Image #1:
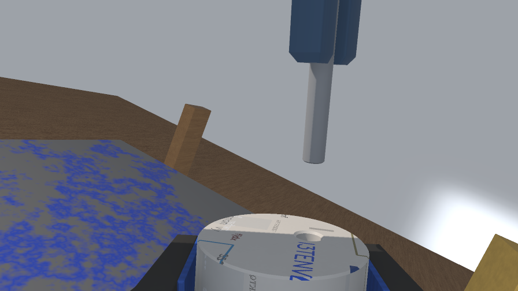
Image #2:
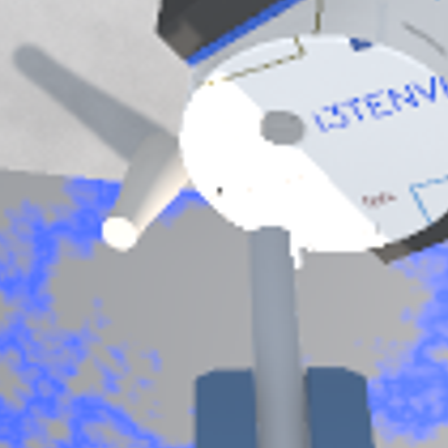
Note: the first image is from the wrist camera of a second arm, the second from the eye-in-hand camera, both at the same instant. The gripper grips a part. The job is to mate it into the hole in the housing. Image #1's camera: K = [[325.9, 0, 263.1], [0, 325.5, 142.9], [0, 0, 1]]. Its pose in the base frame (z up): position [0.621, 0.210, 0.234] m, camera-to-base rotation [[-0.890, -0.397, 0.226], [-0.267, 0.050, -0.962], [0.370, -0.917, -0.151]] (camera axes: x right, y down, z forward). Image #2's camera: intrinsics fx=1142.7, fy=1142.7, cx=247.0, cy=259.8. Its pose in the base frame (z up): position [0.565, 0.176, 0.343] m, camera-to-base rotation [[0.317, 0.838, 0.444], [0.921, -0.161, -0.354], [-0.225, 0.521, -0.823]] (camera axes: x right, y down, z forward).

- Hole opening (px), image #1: [309, 235]
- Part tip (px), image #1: [313, 161]
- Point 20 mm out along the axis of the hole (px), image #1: [315, 157]
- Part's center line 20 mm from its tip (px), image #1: [320, 79]
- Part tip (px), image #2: [270, 237]
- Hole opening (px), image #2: [280, 131]
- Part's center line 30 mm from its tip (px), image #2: [281, 433]
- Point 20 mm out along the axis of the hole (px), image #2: [265, 241]
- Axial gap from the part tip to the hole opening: 19.1 mm
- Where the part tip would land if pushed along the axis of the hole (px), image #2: [284, 132]
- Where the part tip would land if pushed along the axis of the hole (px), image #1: [307, 235]

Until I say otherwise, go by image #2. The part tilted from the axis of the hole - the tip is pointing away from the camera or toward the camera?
Away

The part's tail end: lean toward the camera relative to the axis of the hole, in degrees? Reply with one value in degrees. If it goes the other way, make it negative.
5

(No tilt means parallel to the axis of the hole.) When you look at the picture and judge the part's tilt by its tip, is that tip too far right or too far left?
The tip is too far left.

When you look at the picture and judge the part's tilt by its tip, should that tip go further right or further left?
The tip should go further right.
